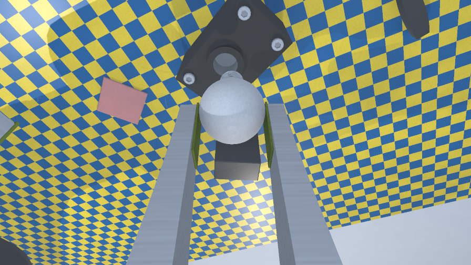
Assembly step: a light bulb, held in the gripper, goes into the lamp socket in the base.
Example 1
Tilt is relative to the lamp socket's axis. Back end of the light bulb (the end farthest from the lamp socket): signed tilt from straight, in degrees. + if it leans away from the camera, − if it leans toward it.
-2°

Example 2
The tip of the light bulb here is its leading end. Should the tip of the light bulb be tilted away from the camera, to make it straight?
No

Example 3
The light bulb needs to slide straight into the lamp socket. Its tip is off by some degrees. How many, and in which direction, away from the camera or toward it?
2 degrees, away from the camera.

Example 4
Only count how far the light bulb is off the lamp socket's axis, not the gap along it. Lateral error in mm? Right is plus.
3.5 mm

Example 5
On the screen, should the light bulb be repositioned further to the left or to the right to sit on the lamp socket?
It should be repositioned further to the left.

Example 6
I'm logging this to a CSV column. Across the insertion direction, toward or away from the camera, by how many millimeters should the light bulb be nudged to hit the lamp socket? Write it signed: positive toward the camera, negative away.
2.9

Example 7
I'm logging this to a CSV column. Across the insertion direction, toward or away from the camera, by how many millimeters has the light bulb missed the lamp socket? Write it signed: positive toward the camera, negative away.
-2.9

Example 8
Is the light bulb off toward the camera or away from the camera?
away from the camera
